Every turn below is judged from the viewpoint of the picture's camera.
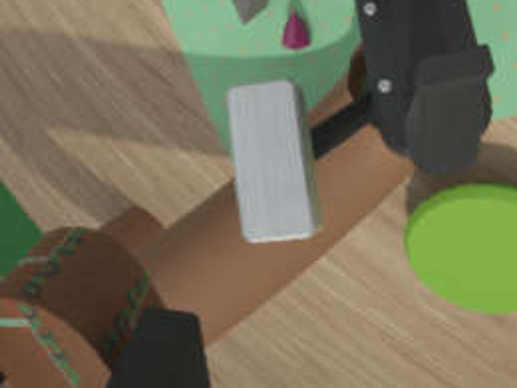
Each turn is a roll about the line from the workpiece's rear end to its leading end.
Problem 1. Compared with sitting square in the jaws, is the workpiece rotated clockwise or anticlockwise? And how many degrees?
Anticlockwise, 20°

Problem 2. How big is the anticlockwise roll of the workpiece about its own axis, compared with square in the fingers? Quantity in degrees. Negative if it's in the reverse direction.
20
